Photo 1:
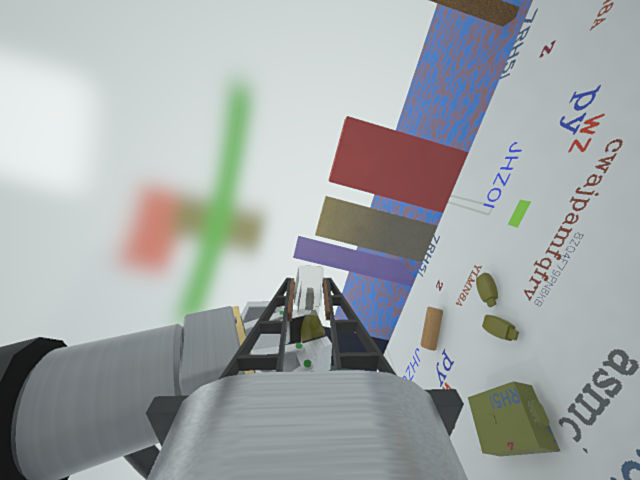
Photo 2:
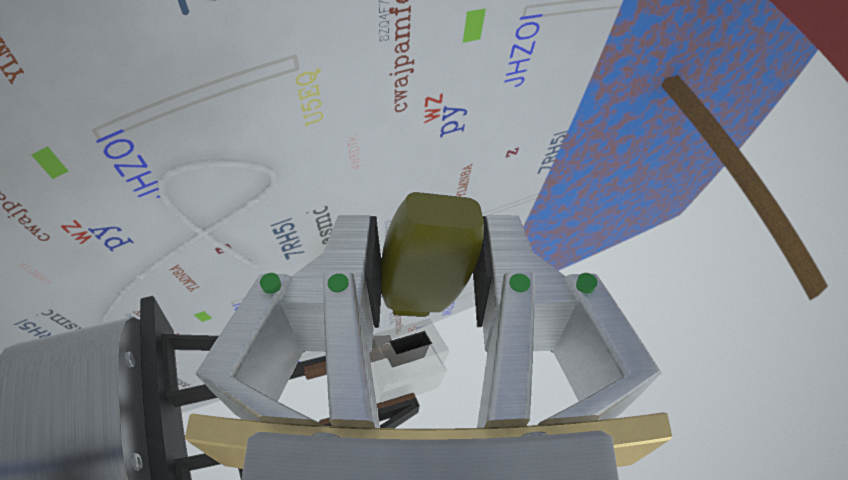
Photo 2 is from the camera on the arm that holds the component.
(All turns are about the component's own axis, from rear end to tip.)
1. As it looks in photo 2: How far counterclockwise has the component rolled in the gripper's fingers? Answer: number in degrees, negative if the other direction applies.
4
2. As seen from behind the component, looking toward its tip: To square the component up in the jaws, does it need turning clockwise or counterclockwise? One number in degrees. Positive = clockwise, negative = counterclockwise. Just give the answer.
4
